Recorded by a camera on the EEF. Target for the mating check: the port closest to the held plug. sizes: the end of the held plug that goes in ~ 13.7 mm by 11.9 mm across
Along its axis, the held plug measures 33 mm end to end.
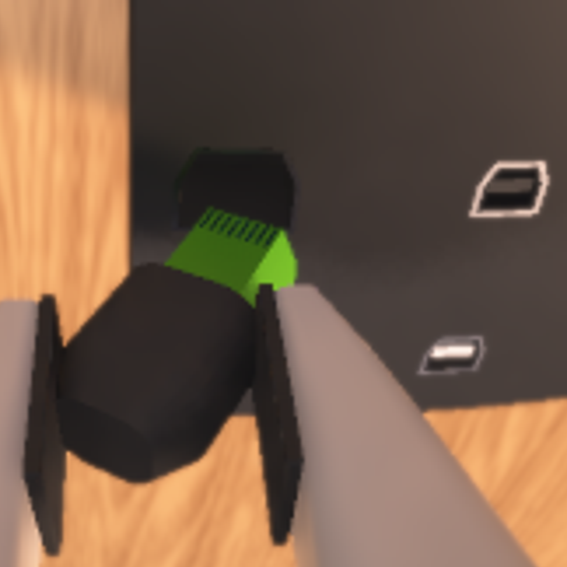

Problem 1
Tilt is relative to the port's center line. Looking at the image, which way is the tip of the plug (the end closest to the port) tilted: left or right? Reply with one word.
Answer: right
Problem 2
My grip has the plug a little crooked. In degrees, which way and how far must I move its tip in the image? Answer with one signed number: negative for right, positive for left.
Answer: 25°
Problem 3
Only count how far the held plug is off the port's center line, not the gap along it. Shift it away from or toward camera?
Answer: Toward
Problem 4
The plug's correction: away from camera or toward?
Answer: Toward the camera.
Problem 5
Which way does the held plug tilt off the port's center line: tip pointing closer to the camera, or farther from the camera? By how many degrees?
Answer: 4 deg farther
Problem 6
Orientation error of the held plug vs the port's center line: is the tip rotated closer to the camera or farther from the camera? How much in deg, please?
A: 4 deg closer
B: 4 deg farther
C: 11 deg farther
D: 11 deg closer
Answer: B
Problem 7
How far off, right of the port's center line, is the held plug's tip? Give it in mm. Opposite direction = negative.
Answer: 0.8
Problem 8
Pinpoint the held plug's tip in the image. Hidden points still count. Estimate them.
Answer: (244, 253)
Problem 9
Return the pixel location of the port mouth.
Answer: (237, 192)
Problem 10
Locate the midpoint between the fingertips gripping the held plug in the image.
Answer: (158, 341)
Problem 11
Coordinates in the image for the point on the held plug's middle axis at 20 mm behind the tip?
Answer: (166, 361)
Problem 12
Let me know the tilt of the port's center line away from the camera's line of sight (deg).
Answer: 41
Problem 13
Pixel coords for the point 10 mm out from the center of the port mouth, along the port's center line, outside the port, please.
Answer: (237, 247)
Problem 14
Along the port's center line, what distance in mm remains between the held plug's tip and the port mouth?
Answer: 5.8 mm
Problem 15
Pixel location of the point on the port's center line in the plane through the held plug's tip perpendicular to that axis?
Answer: (237, 223)
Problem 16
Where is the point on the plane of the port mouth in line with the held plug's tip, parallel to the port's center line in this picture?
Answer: (244, 222)
